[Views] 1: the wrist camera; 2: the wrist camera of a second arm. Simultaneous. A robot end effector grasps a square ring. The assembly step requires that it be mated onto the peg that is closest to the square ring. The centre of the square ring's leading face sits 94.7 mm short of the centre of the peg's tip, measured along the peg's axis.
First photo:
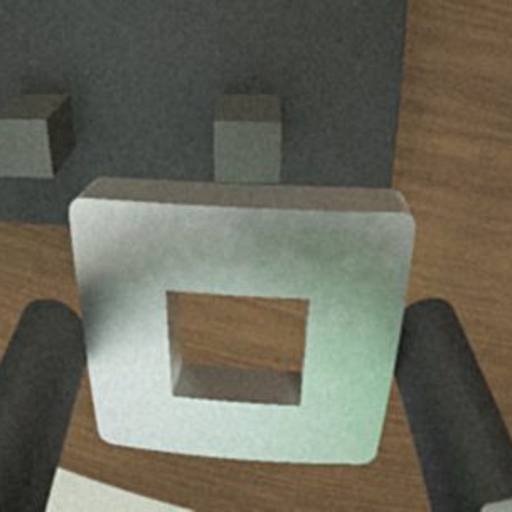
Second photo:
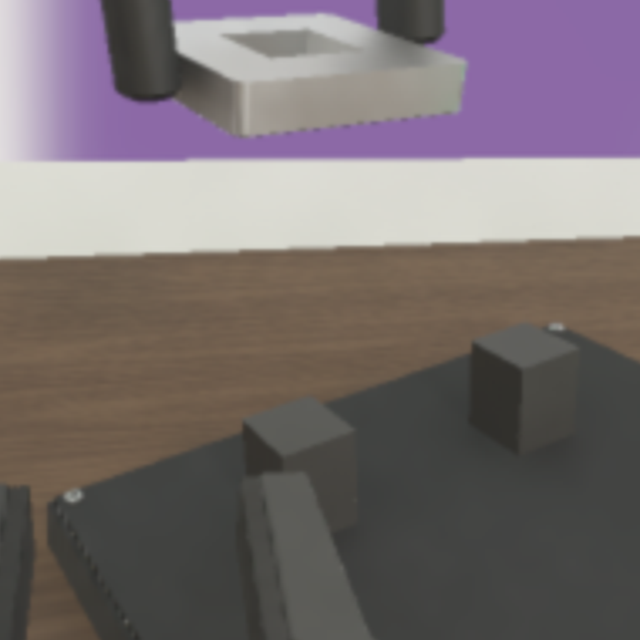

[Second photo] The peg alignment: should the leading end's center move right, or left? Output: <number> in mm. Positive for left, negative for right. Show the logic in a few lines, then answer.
Leading end at (287, 90), peg at (297, 424)
Gap along the axis ≈ 94.7 mm
Pushed straight on, it lands at (304, 430)
Its miss has a component of 7.2 px right
Scale that way ≈ 3.59 px/mm
Offset = 7.2 / 3.59 = 2.0 mm
=> 2.0
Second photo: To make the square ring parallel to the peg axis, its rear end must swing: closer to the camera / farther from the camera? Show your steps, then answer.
If it were straight, the square ring would be seen about 78° from end-on
It's seen about 76° from end-on
Its rear end leans 78 - 76 = 2° closer to the camera, so its leading end points farther from the camera
=> farther
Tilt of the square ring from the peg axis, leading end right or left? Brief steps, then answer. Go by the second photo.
Leading end at (287, 90)
10 mm back along its center line: (290, 48)
If it were straight, that would be at (284, 48)
The difference has a component of 5.2 px right
At about 4.28 px/mm, that's 5.2 / 4.28 = 1.2 mm
Its rear end leans asin(1.2 / 10) = 7° that way, so its leading end points left
=> left
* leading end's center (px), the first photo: (242, 319)
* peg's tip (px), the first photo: (247, 152)
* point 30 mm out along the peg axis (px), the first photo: (246, 191)
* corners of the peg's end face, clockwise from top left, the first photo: (213, 121), (281, 121), (279, 182), (214, 182)
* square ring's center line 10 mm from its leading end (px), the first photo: (236, 348)
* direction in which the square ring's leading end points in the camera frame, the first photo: [0.13, -0.23, 0.96]
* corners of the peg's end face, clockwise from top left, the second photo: (241, 418), (310, 395), (355, 430), (282, 456)
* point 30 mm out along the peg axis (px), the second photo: (292, 328)
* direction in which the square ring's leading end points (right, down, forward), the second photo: [-0.04, 0.90, 0.44]
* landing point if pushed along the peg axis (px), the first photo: (247, 142)
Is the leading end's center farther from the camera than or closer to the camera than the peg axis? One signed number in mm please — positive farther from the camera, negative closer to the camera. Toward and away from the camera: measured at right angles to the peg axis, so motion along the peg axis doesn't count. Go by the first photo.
-3.8
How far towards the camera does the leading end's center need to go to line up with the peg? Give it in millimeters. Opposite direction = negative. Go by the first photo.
-3.8
